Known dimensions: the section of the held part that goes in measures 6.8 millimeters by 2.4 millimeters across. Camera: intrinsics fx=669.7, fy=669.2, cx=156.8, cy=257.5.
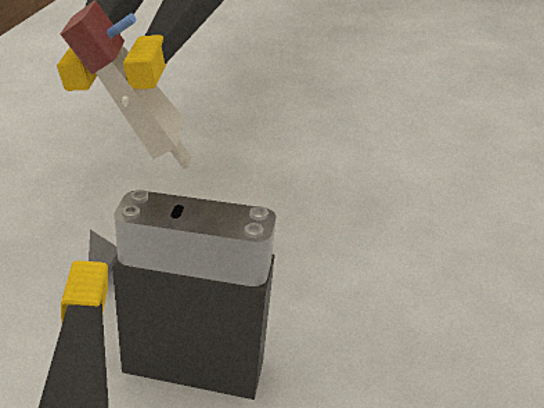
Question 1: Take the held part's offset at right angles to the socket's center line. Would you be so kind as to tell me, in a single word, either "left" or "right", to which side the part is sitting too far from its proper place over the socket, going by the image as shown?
right
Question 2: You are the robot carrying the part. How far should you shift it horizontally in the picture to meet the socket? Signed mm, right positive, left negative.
-3.2 mm
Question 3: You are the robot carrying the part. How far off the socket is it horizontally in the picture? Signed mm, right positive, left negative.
+3.2 mm
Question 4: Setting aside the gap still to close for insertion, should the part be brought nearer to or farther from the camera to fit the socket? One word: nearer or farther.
farther
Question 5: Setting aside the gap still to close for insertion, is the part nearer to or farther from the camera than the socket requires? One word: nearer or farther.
nearer
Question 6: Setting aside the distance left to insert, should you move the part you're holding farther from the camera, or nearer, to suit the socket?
Farther
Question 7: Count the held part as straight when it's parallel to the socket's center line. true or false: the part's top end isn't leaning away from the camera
false
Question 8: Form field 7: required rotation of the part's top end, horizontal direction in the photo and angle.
Right, 34°
